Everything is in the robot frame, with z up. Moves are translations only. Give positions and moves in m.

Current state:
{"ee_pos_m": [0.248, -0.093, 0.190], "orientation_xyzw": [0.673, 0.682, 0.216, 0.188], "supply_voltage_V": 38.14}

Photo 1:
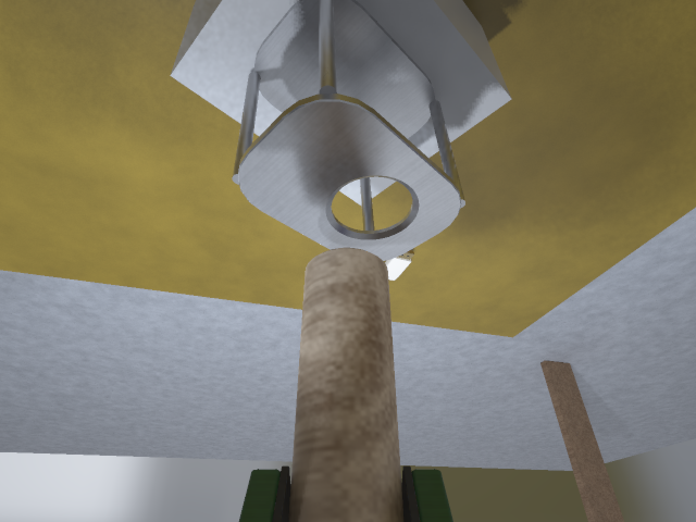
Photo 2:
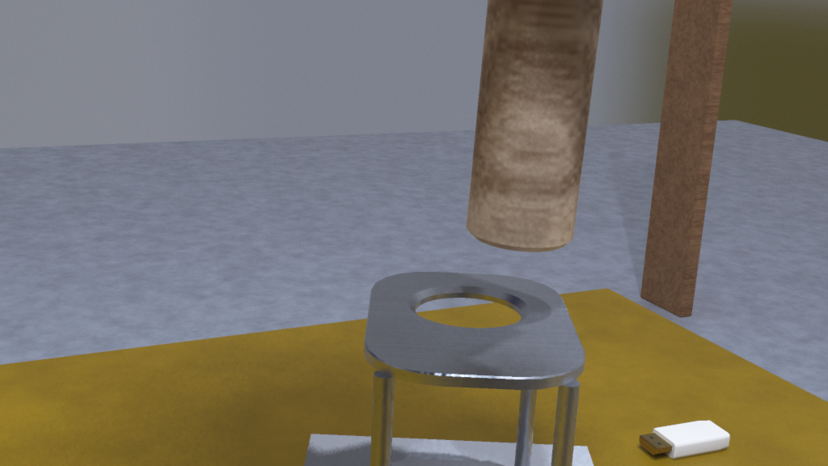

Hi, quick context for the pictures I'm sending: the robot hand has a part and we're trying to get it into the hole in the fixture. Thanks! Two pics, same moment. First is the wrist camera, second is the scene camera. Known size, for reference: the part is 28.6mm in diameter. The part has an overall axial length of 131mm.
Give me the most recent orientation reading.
[0.673, 0.682, 0.216, 0.188]
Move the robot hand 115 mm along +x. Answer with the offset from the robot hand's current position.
[0.115, 0.000, 0.000]
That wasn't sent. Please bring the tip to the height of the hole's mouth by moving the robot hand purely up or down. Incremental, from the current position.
[0.000, 0.000, -0.021]
